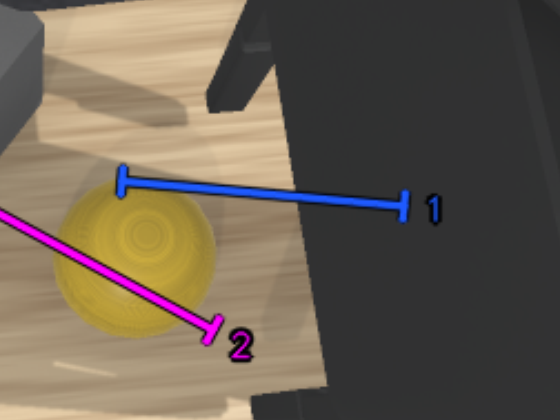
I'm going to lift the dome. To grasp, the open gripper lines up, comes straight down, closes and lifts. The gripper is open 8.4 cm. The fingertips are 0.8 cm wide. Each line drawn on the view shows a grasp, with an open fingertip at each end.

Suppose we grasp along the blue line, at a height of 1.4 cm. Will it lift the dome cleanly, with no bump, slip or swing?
No
